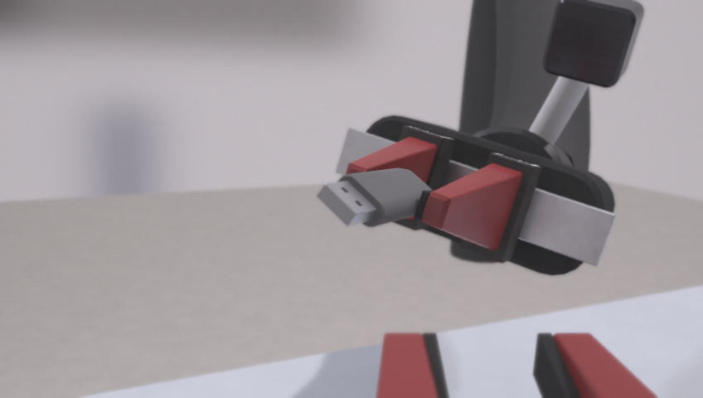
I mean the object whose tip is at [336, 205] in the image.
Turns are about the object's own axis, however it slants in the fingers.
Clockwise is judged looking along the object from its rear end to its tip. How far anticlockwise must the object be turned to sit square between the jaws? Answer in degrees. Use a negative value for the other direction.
-22

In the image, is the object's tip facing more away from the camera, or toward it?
Toward
